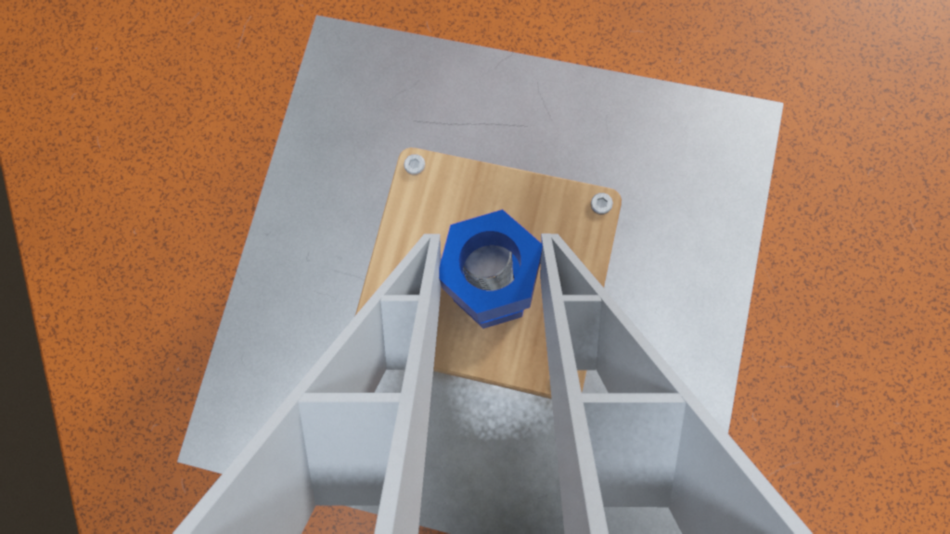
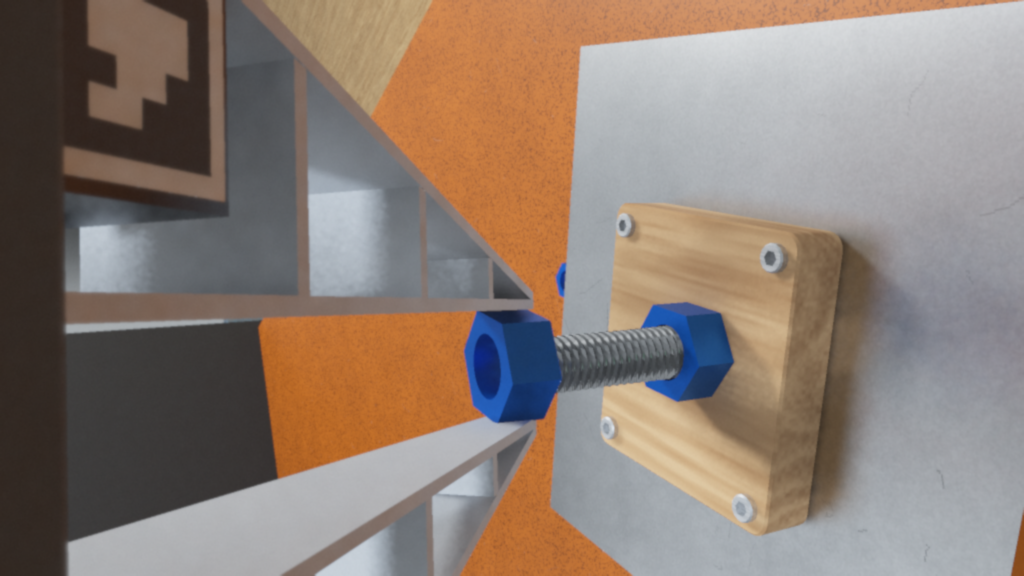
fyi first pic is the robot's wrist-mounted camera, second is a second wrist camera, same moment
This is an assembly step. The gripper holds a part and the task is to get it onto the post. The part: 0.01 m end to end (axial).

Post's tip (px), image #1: [484, 252]
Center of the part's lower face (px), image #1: [491, 273]
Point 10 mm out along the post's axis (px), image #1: [482, 240]
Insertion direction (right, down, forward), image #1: [0.06, 0.22, 0.97]
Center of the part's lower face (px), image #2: [534, 362]
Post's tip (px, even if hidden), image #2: [533, 367]
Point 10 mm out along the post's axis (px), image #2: [488, 372]
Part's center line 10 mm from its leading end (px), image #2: [487, 366]
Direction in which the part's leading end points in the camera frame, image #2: [0.90, -0.04, 0.44]
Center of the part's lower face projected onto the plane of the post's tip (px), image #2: [546, 360]
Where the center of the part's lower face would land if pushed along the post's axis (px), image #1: [492, 275]

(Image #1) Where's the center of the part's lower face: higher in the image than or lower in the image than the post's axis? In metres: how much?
0.0052 m lower

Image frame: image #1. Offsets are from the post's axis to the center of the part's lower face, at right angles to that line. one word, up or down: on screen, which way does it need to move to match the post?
up
